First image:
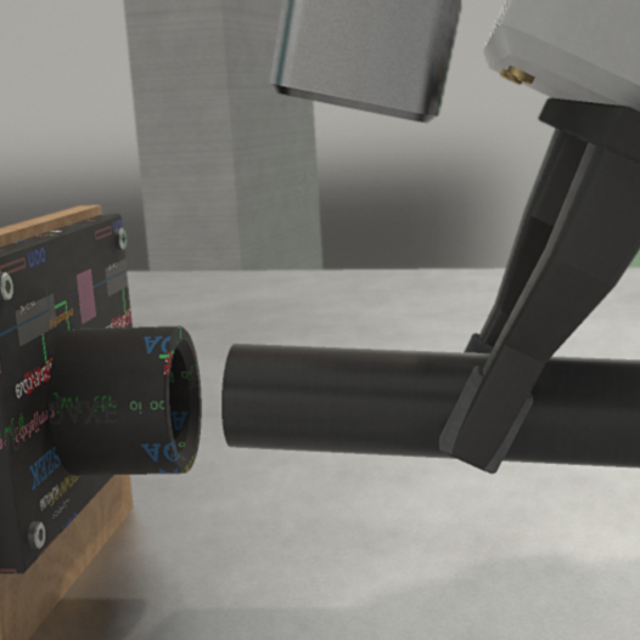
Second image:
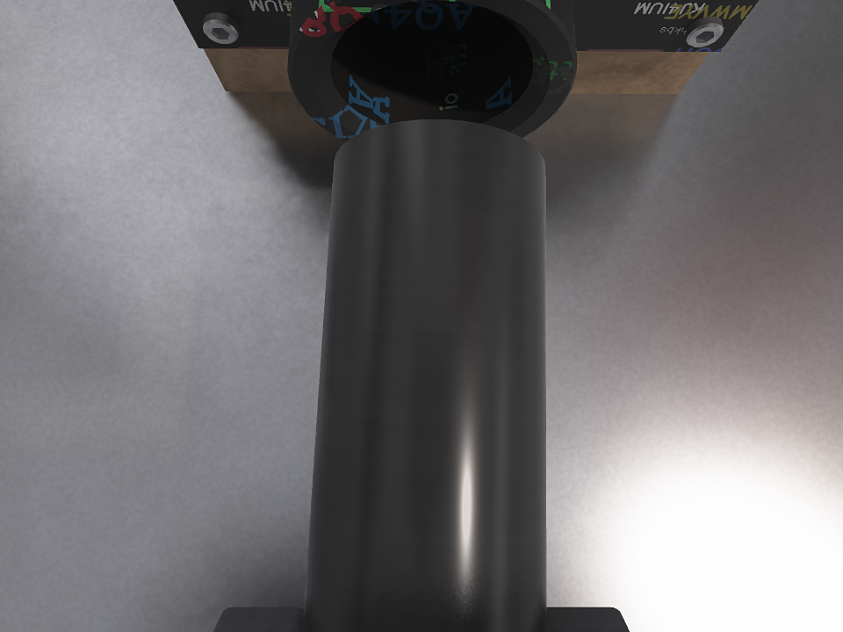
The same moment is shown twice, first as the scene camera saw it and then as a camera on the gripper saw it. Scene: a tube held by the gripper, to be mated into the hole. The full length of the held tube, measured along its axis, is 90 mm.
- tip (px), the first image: (233, 395)
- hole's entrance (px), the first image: (185, 399)
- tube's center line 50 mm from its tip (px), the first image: (474, 406)
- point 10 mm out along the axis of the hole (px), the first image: (232, 398)
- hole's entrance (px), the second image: (431, 90)
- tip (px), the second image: (439, 173)
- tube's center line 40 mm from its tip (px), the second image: (425, 580)
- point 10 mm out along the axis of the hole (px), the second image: (432, 173)
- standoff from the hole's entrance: 10.2 mm
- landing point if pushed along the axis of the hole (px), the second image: (438, 87)
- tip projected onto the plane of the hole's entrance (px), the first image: (185, 396)

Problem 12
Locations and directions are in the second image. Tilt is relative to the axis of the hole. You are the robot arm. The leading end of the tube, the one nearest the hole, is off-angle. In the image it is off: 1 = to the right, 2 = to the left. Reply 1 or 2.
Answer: 1

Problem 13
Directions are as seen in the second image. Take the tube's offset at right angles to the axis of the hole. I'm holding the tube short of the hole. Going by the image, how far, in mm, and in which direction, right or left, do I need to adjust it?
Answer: 0.7 mm, left

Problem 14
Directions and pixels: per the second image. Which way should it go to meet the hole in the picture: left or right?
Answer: Left

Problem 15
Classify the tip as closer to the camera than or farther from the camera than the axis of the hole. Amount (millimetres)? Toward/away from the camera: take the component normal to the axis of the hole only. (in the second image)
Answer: closer, 0.5 mm

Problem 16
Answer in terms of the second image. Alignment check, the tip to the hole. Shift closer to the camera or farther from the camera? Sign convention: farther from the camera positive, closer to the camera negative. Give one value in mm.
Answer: 0.5

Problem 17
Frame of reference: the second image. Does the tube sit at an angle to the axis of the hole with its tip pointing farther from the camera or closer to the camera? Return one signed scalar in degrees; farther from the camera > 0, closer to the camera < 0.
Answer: -4

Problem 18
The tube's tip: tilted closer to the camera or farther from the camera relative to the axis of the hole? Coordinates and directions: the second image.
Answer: closer

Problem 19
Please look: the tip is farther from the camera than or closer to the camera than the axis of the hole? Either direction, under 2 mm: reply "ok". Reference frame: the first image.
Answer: ok
